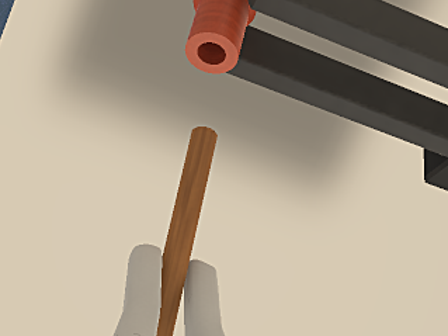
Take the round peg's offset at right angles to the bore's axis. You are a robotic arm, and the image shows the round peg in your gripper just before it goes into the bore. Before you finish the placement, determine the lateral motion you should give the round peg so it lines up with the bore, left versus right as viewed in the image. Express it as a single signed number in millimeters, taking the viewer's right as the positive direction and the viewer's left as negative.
-3.0 mm

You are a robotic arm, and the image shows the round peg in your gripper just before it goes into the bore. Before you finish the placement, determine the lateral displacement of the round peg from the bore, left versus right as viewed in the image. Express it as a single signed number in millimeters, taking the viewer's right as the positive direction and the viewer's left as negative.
+3.0 mm

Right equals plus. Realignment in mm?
-3.0 mm

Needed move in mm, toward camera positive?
-3.1 mm

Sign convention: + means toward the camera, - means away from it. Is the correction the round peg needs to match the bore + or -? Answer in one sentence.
The correction is -.

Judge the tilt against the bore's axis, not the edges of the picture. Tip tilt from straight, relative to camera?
16° toward the camera.

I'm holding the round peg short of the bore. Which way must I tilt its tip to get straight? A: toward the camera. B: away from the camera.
B

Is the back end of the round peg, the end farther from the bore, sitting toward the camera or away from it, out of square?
Away from it
